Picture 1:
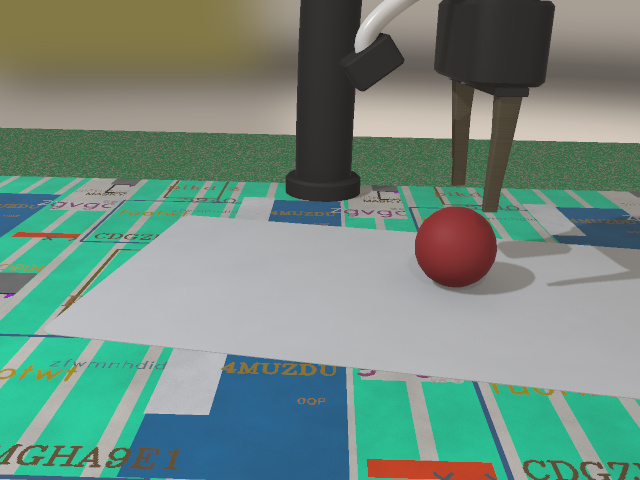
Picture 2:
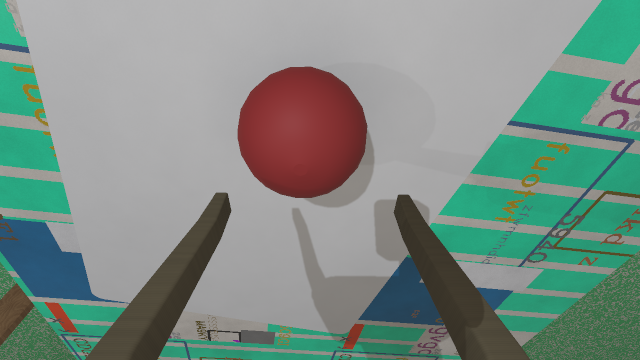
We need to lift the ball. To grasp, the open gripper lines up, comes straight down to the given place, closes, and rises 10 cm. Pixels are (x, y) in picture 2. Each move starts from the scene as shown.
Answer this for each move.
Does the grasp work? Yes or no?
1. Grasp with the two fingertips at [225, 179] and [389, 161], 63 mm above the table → No
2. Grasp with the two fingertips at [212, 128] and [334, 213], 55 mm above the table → No
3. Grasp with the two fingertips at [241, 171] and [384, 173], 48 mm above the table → No
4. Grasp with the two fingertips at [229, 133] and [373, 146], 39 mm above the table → Yes
